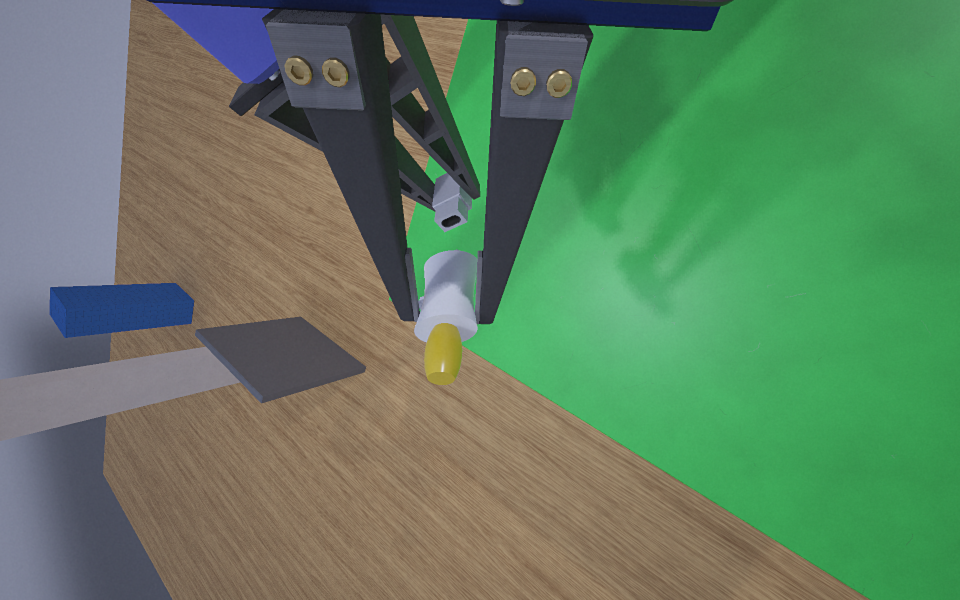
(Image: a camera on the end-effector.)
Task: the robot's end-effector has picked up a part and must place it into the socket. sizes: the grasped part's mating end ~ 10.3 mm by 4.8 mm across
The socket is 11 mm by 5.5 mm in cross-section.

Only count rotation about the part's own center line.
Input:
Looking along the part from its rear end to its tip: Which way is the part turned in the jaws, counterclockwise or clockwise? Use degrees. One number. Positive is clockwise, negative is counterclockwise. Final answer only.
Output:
-22
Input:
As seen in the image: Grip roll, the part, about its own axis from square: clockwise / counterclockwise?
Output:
counterclockwise
